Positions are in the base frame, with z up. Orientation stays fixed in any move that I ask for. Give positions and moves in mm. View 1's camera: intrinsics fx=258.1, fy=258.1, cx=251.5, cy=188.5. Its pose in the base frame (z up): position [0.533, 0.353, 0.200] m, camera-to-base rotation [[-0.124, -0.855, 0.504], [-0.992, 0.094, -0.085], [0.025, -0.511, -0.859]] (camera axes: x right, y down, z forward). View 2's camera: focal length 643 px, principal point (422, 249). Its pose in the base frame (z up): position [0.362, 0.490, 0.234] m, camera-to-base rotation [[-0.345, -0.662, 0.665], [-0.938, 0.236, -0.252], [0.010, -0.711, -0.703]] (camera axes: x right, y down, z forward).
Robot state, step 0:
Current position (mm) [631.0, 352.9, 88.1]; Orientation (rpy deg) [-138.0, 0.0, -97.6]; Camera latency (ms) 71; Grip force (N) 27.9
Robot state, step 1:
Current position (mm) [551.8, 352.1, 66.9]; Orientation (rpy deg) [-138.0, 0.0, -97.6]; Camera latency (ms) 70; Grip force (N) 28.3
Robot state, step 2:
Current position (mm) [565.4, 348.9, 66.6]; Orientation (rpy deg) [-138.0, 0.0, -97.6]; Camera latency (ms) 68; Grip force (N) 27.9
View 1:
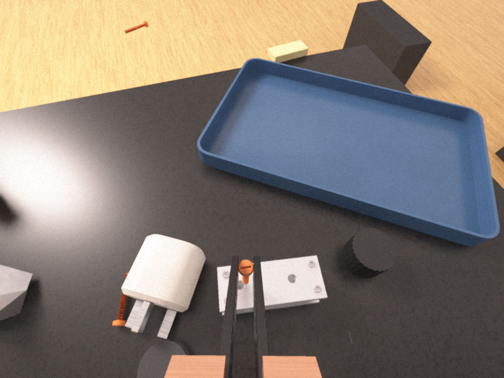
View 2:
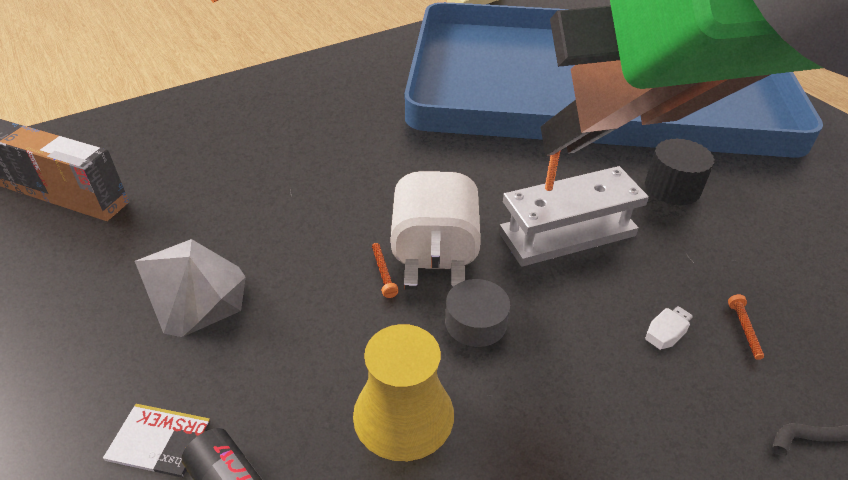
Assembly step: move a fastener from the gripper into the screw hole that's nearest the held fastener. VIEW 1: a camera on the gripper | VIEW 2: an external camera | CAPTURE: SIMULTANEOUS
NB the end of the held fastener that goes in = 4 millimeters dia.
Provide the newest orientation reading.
[-138.0, 0.0, -97.6]

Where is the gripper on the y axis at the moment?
348.9

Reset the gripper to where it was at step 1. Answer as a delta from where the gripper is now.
[-13.6, 3.2, 0.3]

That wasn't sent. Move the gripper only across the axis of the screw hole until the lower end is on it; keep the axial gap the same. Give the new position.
[564.9, 352.4, 66.6]
